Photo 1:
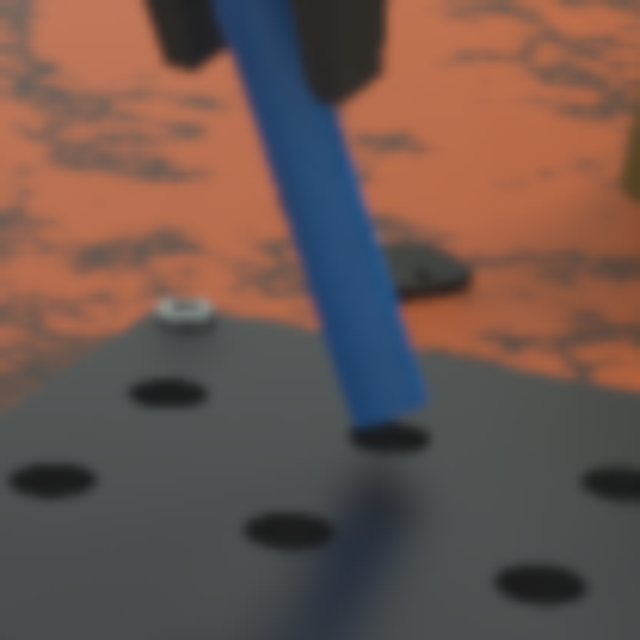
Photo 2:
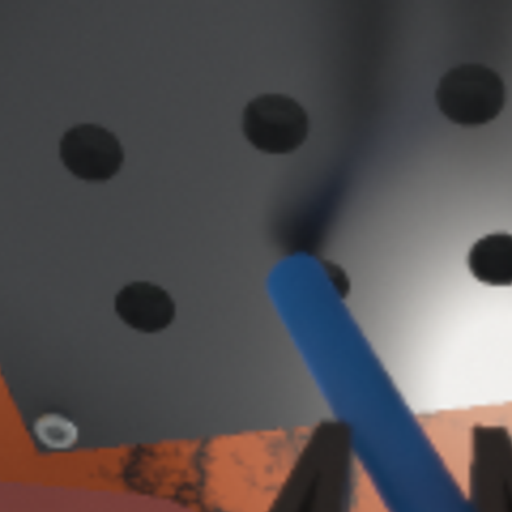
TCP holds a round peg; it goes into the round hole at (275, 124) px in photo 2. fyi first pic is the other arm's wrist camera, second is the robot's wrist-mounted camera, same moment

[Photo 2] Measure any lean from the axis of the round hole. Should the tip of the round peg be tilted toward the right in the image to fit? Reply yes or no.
yes
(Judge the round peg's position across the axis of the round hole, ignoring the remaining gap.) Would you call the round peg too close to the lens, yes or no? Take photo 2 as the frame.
No
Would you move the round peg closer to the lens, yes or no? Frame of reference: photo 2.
Yes
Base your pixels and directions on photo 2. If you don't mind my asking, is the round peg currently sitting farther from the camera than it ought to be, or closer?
farther
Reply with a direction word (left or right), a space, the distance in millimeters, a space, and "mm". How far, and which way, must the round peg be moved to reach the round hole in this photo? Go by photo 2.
left 6.2 mm
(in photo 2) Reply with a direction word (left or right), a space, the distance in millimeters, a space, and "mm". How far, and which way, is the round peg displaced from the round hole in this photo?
right 6.2 mm
